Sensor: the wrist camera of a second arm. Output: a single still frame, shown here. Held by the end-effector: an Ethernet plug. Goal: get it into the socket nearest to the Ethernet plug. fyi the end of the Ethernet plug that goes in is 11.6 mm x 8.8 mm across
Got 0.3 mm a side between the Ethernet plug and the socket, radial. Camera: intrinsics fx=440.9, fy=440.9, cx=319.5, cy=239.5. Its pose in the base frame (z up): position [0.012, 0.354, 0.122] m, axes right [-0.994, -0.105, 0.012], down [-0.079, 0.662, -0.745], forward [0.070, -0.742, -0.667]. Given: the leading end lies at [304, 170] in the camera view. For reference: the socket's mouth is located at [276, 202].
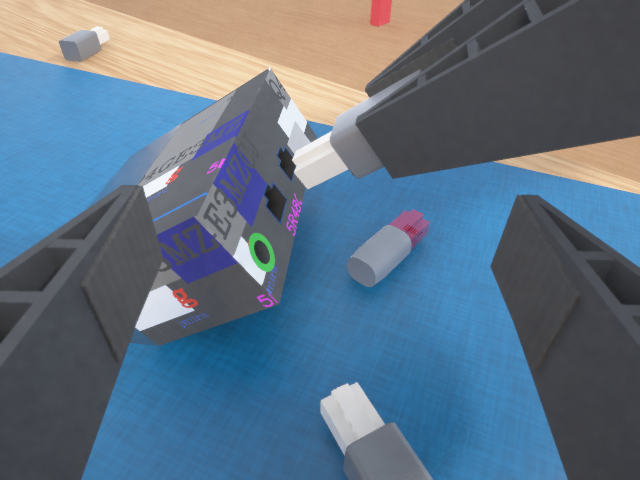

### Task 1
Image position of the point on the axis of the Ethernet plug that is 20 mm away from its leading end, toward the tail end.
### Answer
[361, 140]
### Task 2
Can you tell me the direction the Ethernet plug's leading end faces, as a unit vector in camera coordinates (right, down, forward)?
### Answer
[-0.79, 0.32, 0.52]
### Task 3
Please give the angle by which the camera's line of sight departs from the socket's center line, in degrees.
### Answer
61.8°
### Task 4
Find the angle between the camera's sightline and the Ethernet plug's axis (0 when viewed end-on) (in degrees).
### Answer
60.8°
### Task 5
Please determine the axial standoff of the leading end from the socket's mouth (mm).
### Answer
15.3 mm
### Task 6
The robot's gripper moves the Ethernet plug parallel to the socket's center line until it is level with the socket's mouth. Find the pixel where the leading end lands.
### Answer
[263, 190]
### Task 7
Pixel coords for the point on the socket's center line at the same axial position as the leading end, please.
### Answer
[317, 183]
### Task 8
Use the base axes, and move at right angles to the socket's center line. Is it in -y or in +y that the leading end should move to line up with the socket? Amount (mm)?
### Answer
-y, 1.2 mm
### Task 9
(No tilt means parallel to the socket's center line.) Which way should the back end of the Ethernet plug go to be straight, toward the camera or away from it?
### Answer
Away from the camera, by 6.1°.
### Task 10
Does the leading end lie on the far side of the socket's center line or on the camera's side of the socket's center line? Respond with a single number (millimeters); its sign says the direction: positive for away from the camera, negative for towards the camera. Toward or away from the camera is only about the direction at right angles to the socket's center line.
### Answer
-4.0
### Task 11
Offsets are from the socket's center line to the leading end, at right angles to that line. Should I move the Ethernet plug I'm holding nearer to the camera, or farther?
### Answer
I should move it farther.
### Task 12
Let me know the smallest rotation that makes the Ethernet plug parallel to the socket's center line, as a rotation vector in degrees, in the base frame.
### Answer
[3, -4, 4]
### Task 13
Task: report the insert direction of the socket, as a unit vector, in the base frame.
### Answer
[0.84, 0.00, -0.54]
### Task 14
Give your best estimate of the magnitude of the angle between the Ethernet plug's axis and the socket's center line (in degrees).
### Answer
6.2°
